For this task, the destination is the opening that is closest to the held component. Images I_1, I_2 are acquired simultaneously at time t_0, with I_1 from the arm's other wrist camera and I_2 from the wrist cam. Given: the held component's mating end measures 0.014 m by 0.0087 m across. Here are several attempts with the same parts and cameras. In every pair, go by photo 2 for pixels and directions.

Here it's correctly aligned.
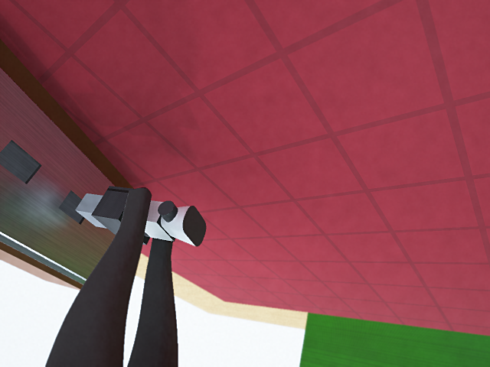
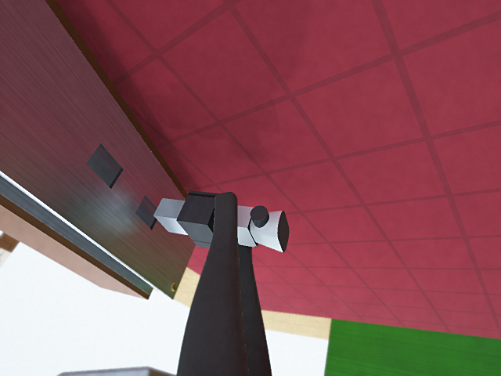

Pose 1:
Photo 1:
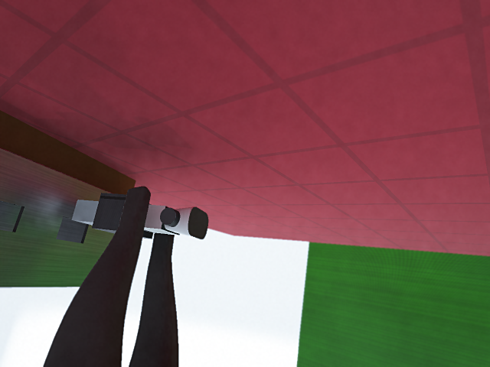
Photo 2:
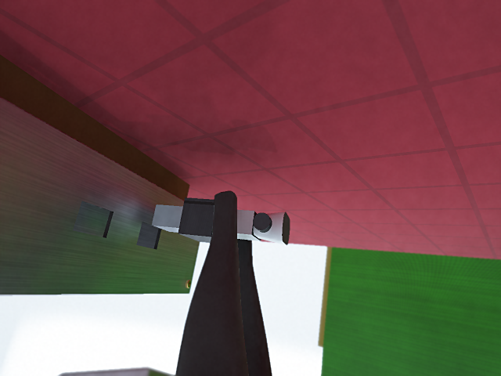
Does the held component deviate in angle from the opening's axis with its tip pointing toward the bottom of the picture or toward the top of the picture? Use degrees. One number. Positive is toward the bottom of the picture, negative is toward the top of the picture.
2
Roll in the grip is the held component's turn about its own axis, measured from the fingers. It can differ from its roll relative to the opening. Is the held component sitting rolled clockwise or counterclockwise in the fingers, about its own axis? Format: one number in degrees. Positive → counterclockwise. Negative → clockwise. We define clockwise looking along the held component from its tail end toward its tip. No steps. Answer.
18
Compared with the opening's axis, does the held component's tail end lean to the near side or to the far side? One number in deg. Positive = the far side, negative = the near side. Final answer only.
3
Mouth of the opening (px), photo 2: (149, 236)
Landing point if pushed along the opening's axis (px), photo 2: (153, 217)

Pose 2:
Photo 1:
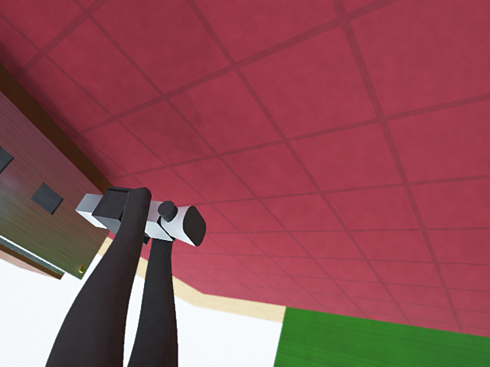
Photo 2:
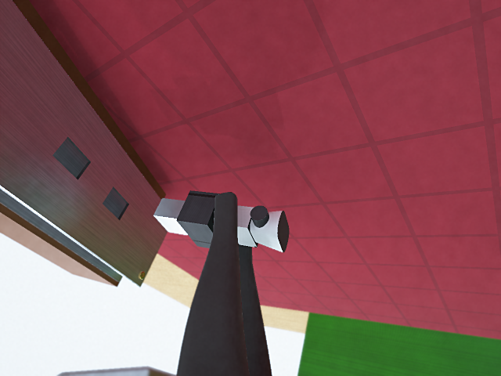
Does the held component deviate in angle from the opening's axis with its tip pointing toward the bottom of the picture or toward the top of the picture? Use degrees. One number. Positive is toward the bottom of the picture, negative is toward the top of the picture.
2
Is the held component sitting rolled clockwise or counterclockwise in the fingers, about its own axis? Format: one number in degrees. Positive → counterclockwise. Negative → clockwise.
0
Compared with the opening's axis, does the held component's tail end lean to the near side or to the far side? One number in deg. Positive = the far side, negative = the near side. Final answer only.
-2
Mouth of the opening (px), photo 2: (116, 203)
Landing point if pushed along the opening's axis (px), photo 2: (113, 206)
